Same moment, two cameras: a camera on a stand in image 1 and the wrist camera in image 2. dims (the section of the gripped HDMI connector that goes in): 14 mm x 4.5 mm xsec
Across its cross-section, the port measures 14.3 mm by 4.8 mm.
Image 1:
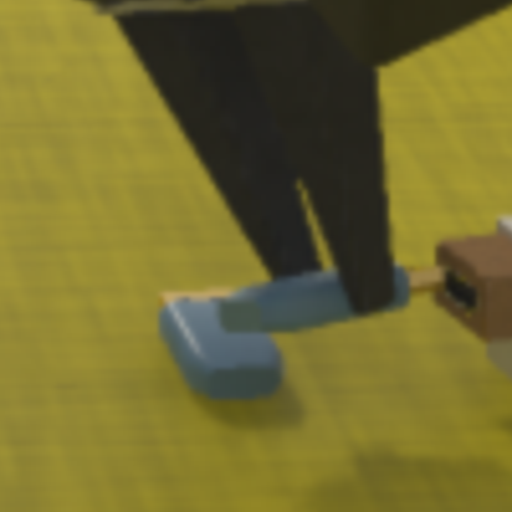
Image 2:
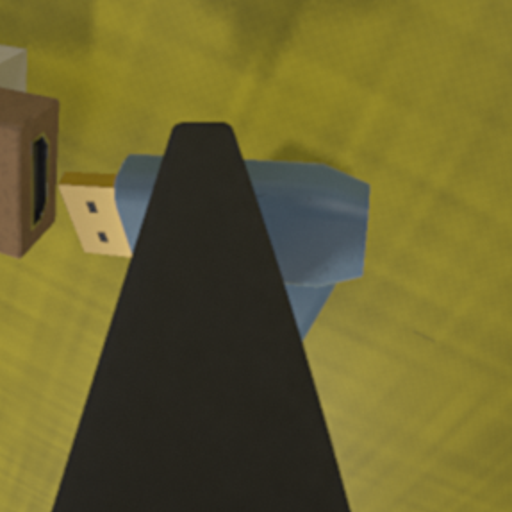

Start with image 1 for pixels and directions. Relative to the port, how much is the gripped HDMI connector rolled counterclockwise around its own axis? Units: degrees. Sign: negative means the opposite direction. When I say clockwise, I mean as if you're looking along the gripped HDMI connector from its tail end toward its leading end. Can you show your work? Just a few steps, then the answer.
Across its leading end, its midline runs from (420, 265) to (423, 289)
Matched to the port, that would run from (422, 266) to (420, 289)
So it's rolled about 19° counterclockwise
So: 19
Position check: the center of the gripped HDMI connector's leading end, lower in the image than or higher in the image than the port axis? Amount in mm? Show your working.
Leading end at (421, 277), port at (459, 290)
Gap along the axis ≈ 7.4 mm
Pushed straight in, it lands at (457, 273)
Its miss has a component of 17.5 px up in the image
Scale that way ≈ 5.33 px/mm
Offset = 17.5 / 5.33 = 3.3 mm
So: 3.3 mm higher
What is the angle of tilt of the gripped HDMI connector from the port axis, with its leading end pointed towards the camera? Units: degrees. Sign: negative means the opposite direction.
-11
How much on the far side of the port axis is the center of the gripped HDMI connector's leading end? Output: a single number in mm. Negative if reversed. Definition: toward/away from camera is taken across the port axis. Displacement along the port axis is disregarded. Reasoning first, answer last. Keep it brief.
Image 1: leading end at (421, 277), port at (459, 290)
Image 2: leading end at (75, 208), port at (39, 179)
Let g be the gap along the axis, d the offset away from image 1's camera, and s the offset downward in image 1
s ≈ -3.3 mm
In image 1 it looks 6.8 mm out along the axis: 0.9 g + 0.44 d = 6.8
In image 2 it looks 2.8 mm across the axis (down is positive): 0.58 d - 0.82 s = 2.8
Solving: g = 7.5 mm, d = 0.2 mm
So: 0.2
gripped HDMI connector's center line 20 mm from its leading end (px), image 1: (334, 296)
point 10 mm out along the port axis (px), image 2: (100, 195)
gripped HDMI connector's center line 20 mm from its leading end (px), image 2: (209, 219)
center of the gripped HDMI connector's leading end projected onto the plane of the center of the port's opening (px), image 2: (30, 196)
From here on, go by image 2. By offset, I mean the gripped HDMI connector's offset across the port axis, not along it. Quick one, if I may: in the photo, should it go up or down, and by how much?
Up, 2.8 mm
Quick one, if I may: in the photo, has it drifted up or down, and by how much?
Down, 2.8 mm
